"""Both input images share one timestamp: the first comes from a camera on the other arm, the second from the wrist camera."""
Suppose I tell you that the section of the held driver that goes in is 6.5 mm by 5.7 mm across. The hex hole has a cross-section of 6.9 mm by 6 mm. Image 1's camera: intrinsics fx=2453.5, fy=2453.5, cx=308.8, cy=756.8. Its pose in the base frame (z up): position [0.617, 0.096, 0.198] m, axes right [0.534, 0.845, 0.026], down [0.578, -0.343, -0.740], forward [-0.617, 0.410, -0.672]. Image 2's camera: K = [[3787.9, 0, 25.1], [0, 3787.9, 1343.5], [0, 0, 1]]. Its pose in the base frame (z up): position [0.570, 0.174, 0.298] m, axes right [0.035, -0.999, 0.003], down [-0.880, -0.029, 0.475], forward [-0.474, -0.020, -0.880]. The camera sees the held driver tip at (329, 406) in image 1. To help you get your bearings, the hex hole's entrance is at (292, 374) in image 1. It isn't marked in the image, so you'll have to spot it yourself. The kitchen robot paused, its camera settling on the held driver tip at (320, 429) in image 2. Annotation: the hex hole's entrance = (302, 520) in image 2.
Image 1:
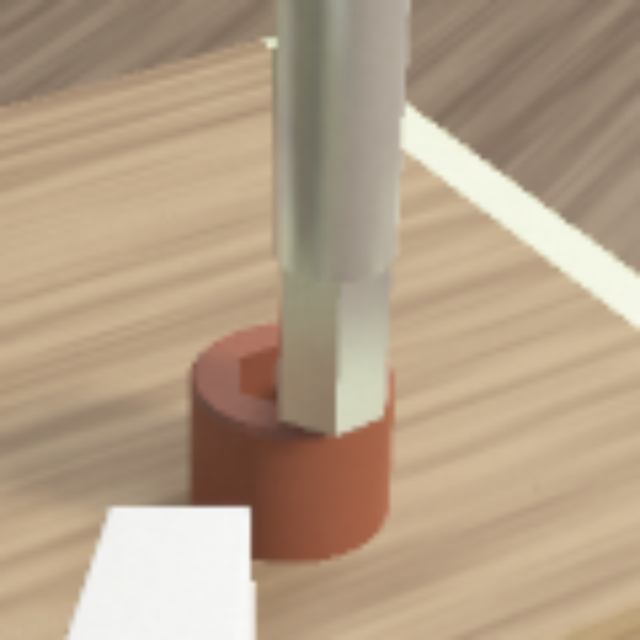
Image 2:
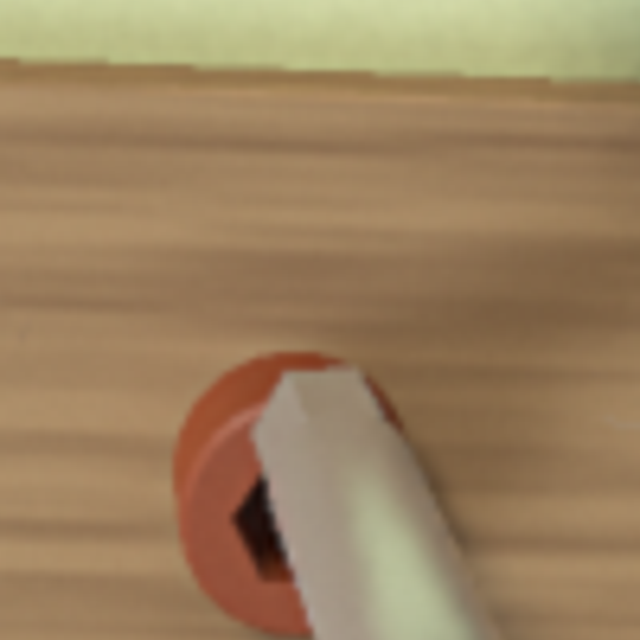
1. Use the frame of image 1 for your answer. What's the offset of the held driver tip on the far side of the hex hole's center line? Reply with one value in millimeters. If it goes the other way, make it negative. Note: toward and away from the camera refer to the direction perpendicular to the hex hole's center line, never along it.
-4.1

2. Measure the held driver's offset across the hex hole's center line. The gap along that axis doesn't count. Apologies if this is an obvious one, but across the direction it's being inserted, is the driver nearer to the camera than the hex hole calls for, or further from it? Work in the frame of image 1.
nearer

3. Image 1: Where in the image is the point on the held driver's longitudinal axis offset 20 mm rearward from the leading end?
(339, 72)

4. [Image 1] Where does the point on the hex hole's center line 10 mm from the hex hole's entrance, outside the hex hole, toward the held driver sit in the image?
(296, 216)

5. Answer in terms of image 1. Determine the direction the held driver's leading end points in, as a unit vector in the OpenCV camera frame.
[-0.02, 0.72, 0.70]

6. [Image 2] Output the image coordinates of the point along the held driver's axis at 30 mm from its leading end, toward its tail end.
(394, 611)

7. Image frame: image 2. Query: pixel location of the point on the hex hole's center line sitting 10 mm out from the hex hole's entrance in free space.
(318, 583)

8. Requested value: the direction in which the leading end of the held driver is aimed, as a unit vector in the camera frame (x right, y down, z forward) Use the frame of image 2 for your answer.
[-0.03, -0.45, 0.89]

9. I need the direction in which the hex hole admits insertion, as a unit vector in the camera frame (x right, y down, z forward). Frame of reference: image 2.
[0.00, -0.47, 0.88]

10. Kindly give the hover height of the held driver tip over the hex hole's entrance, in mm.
0.7 mm

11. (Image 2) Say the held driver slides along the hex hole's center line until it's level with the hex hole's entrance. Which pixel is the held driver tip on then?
(319, 424)

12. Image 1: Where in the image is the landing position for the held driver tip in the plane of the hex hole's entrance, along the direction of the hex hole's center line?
(329, 417)
